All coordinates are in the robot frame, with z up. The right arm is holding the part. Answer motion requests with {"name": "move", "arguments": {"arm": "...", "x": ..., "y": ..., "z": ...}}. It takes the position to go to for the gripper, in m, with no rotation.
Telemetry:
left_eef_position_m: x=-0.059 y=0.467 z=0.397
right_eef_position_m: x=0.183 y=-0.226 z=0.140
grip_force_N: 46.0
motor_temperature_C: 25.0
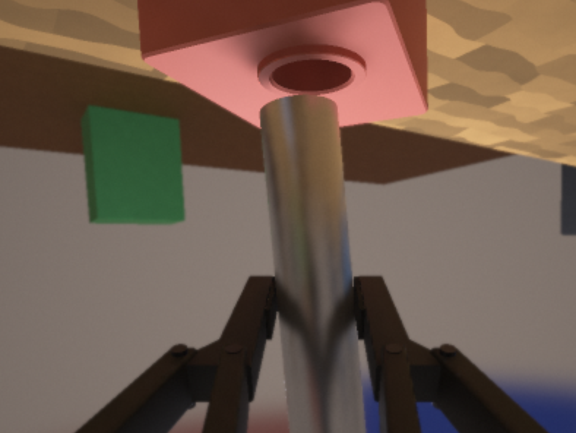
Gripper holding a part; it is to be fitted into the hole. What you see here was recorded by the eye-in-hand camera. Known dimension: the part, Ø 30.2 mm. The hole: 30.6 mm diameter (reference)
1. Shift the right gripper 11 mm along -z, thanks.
{"name": "move", "arguments": {"arm": "right", "x": 0.183, "y": -0.226, "z": 0.129}}

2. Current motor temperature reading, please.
25.0 C
